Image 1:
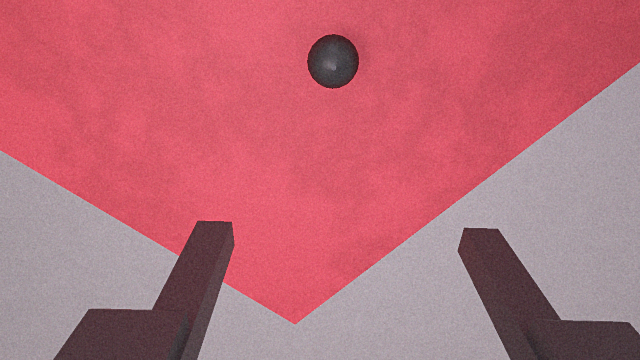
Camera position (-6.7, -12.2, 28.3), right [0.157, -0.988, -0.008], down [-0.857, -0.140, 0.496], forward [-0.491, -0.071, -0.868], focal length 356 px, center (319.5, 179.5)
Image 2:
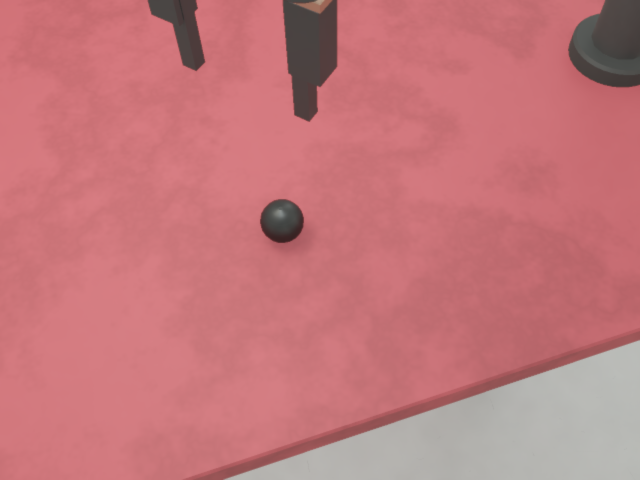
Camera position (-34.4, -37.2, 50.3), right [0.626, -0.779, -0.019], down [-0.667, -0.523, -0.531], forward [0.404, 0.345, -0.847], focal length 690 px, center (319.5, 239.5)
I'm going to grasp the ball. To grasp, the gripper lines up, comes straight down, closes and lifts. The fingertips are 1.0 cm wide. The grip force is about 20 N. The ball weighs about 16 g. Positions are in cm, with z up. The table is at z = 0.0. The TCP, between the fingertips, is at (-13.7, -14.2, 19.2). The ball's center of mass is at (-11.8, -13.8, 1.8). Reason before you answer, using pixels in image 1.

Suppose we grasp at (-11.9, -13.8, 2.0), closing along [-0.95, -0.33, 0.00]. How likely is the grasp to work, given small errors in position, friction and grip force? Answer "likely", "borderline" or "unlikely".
Open fingertips: (325, 7) and (340, 111)
Their height above the table: 2.0 cm
Way in: clear.
The fingers overlap it by 1.8 cm from their tips.
Width at the pads: 3.5 cm
Once gripped, the pads press on it about 10° from head-on.
Weight: about 16 g
Center of mass: (333, 62), 0.0 cm horizontally from the middle of where it's gripped
The pads can hold that.
Answer: likely
